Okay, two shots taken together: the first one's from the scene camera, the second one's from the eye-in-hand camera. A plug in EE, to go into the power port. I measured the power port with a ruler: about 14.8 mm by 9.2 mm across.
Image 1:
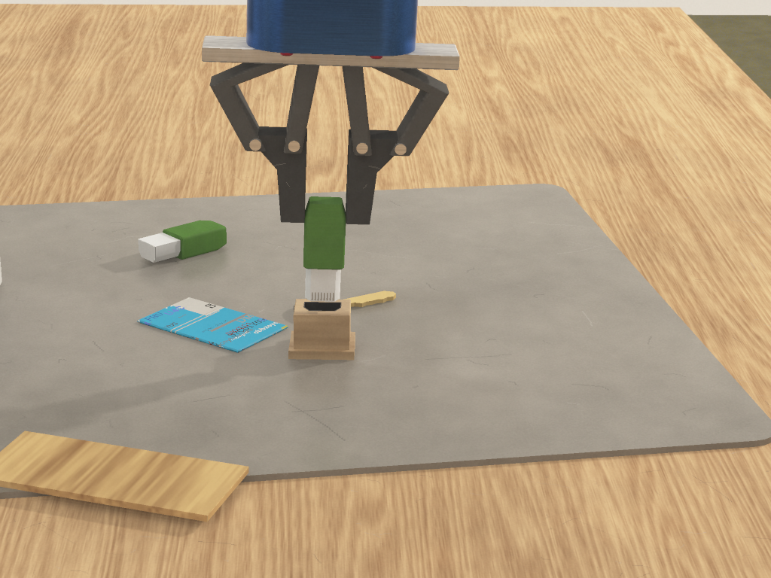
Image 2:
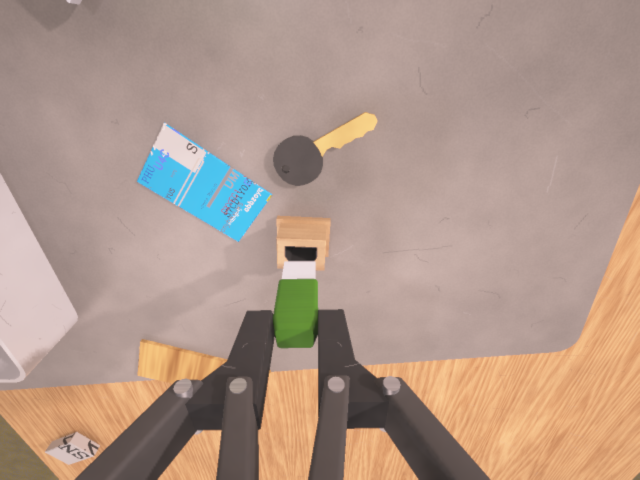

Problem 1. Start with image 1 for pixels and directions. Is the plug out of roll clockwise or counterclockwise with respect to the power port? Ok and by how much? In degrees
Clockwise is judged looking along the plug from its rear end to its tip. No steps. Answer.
counterclockwise, 3 deg
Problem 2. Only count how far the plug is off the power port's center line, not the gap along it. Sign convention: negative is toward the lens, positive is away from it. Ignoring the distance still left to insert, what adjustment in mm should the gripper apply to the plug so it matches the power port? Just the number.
3.9
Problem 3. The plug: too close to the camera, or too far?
Too close
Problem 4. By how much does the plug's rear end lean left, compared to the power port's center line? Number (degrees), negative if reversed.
-2
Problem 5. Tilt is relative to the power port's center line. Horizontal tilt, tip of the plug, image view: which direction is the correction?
Right
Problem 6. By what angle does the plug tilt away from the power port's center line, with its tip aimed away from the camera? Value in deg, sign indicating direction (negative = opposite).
0
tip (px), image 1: (322, 297)
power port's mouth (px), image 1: (322, 306)
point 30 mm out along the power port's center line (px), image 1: (322, 237)
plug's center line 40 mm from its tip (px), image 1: (325, 204)
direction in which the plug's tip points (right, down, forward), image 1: [-0.05, 0.93, 0.36]
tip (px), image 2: (300, 268)
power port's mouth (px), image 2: (300, 255)
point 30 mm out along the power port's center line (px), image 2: (295, 297)
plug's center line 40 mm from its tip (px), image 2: (295, 335)
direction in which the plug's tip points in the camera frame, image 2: [-0.01, -0.52, 0.86]
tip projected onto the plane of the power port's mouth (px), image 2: (301, 262)
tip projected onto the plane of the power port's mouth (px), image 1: (322, 310)
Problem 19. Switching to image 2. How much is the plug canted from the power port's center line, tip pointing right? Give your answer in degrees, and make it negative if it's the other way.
-2
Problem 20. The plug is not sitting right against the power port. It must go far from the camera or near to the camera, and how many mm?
Near to the camera, by 3.9 mm.
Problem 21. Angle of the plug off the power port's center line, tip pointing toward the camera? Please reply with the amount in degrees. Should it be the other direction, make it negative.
0
